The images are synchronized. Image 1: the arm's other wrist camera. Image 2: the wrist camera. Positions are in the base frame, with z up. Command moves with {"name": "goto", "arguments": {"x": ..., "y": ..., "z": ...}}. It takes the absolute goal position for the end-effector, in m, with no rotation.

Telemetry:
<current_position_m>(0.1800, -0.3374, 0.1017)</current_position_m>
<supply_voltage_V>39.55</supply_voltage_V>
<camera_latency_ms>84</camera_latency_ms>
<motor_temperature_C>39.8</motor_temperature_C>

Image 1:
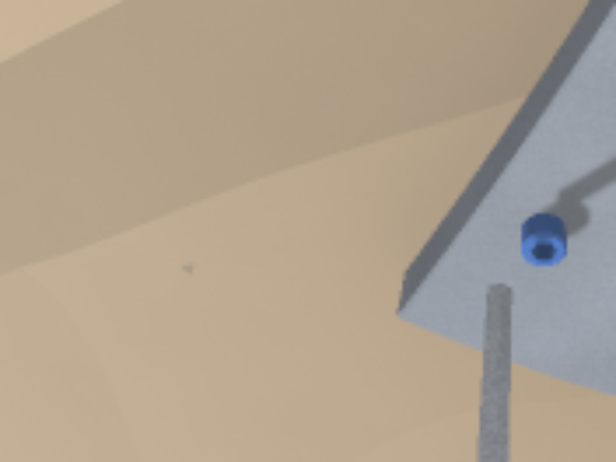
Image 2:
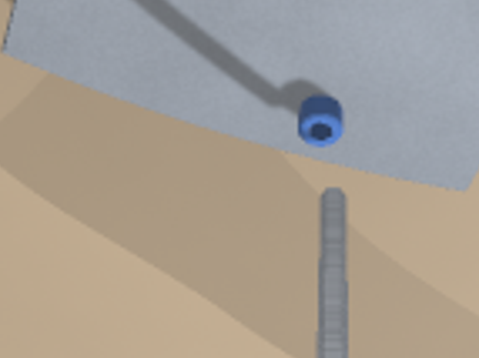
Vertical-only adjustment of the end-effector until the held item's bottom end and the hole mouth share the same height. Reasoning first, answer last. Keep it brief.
Now at (0.1800, -0.3374, 0.1017)
Move by (0.0000, 0.0000, -0.0080)
x: 0.1800 + 0.0000 = 0.1800
y: -0.3374 + 0.0000 = -0.3374
z: 0.1017 - 0.0080 = 0.0937
Final answer: {"name": "goto", "arguments": {"x": 0.1800, "y": -0.3374, "z": 0.0937}}

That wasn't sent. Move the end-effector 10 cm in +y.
{"name": "goto", "arguments": {"x": 0.1800, "y": -0.2374, "z": 0.1017}}

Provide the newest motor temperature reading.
39.8 C
